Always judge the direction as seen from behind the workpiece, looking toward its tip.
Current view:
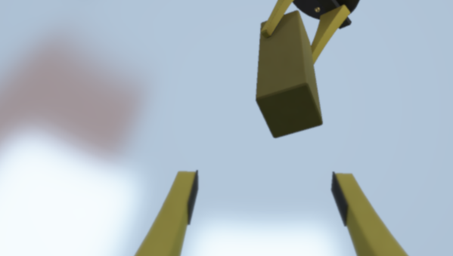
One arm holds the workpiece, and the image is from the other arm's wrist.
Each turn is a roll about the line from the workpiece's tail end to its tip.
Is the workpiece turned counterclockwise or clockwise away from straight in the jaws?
Counterclockwise
